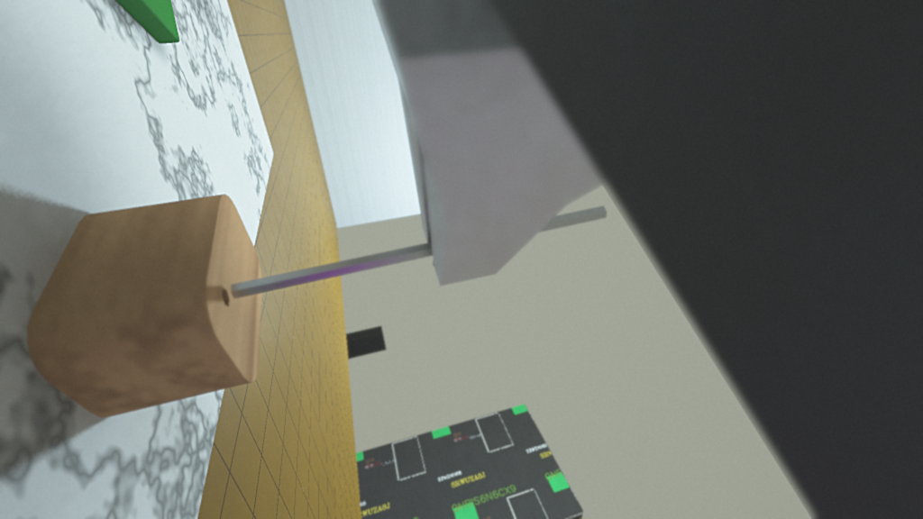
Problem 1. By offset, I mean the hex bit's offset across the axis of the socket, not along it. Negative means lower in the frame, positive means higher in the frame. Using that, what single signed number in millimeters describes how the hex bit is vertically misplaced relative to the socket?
+0.8 mm
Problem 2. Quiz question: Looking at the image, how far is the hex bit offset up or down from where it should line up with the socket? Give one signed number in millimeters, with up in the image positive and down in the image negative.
+0.8 mm
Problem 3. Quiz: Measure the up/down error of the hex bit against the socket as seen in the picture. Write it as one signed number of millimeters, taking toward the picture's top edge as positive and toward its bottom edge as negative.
+0.8 mm
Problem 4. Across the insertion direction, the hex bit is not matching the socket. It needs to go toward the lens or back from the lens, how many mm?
Toward the lens, 0.9 mm.
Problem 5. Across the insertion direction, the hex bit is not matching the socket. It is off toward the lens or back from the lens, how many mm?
Back from the lens, 0.9 mm.
